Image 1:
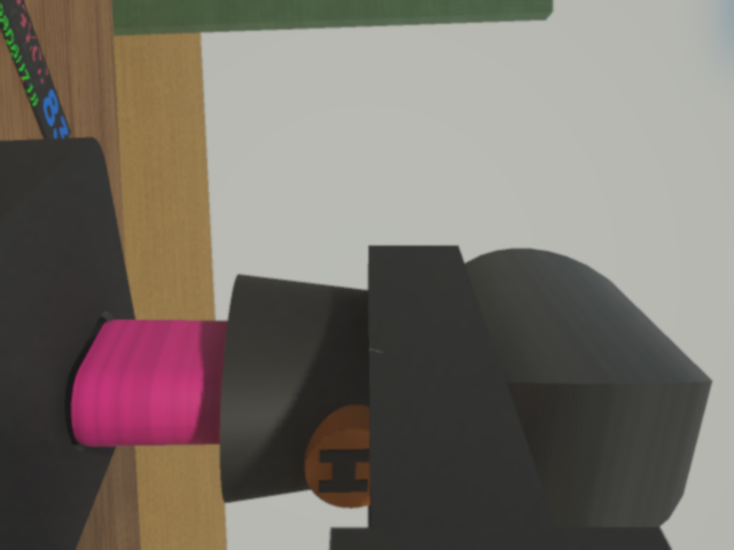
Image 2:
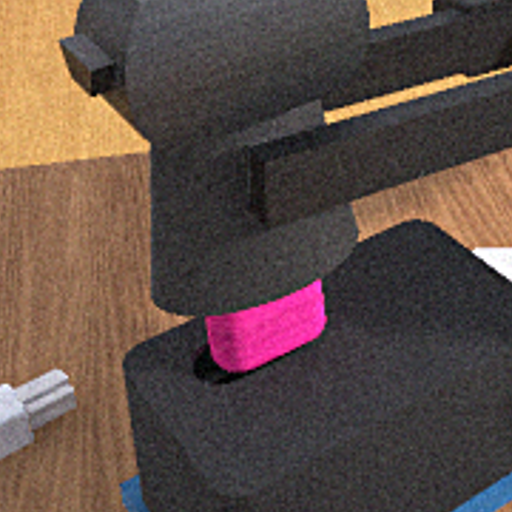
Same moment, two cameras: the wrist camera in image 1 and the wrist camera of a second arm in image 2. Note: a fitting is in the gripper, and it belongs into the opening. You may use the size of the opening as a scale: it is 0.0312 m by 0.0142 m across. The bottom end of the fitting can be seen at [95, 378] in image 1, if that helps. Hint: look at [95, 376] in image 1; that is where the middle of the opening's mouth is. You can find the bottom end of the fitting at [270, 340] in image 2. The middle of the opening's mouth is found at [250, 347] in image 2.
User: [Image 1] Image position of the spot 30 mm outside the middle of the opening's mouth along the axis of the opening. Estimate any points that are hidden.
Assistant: [256, 368]

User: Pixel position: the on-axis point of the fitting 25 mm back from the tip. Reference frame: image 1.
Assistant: [236, 378]

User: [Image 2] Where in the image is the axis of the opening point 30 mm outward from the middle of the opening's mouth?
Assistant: [242, 251]

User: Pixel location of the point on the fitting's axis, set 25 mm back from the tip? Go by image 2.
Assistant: [257, 258]

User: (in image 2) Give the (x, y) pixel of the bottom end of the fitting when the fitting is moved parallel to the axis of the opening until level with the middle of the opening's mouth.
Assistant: [270, 345]

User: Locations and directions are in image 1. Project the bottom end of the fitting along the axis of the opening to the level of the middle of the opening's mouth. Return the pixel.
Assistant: [86, 379]

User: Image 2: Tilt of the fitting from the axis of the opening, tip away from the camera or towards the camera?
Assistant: towards

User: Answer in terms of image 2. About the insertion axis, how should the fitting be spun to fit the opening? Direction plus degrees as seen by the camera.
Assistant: CCW 3°

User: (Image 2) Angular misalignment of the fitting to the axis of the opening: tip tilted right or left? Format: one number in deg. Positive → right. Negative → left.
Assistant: 4

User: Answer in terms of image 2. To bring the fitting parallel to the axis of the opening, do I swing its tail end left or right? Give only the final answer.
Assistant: right

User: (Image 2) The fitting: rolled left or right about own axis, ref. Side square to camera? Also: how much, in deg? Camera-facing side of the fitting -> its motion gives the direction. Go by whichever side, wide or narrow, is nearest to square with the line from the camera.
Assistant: 23 deg right

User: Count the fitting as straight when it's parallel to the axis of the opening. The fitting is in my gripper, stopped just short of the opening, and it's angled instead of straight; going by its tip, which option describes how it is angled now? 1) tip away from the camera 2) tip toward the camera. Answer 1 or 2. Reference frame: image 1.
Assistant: 2
